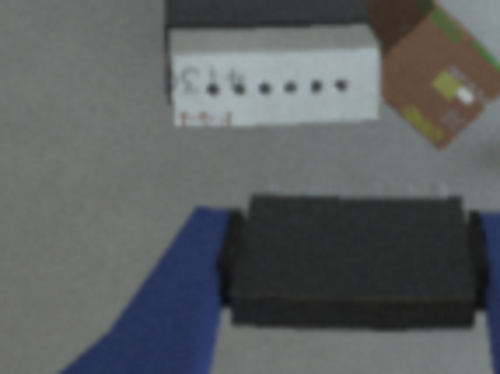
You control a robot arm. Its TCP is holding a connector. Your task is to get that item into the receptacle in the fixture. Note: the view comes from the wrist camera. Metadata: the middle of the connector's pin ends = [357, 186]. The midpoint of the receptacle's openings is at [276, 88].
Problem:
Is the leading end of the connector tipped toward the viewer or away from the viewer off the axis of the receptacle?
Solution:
toward

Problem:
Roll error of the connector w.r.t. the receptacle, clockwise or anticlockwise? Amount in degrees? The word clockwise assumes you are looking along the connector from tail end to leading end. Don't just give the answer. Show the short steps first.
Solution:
Across its leading end, its midline runs from [271, 184] to [442, 186]
Matched to the receptacle, that would run from [271, 184] to [442, 186]
So it's rolled about 0°
Answer: 0 deg

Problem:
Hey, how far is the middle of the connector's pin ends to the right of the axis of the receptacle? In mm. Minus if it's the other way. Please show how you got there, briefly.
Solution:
Leading end at [357, 186], receptacle at [276, 88]
Gap along the axis ≈ 47.0 mm
Pushed straight in, it lands at [317, 87]
Its miss has a component of 38.9 px to the right
Scale that way ≈ 5.05 px/mm
Offset = 38.9 / 5.05 = 7.7 mm
Answer: 7.7

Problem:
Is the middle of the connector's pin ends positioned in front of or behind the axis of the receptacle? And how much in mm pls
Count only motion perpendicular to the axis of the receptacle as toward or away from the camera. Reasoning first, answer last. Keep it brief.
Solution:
Leading end at [357, 186], receptacle at [276, 88]
Gap along the axis ≈ 47.0 mm
Pushed straight in, it lands at [317, 87]
Its miss has a component of 10.3 px away from the viewer
Scale that way ≈ 4.58 px/mm
Offset = 10.3 / 4.58 = 2.2 mm
Answer: 2.2 mm behind
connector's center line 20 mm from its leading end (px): [354, 255]
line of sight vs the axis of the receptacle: 21 deg
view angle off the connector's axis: 31 deg
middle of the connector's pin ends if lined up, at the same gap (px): [306, 189]
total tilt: 12 deg
